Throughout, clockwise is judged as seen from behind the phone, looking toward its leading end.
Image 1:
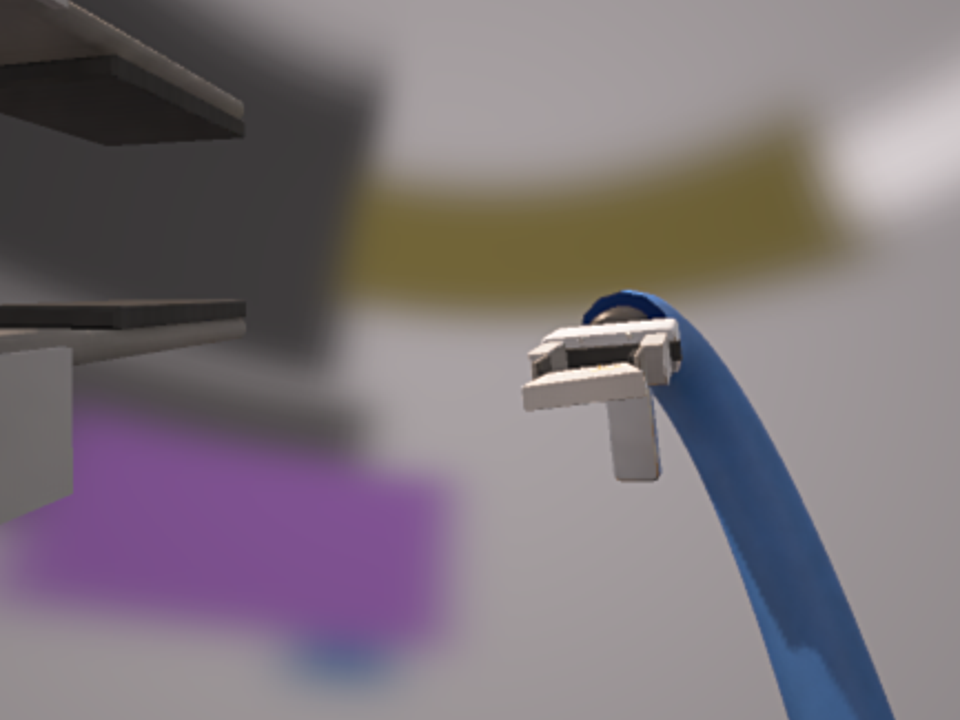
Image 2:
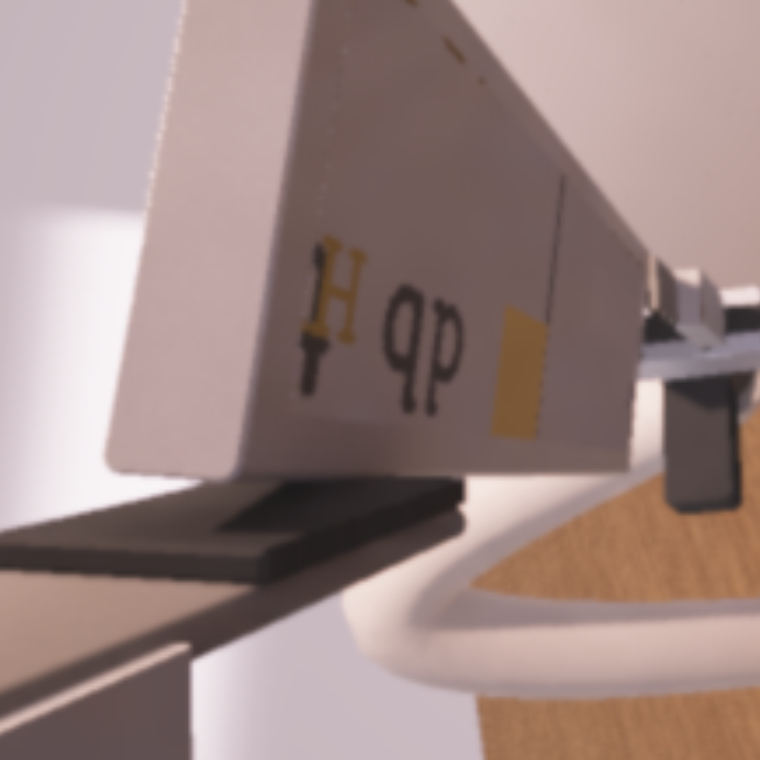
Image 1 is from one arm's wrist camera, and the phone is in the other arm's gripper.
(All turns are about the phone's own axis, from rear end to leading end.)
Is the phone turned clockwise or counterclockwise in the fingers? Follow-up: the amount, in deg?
clockwise, 4.0°
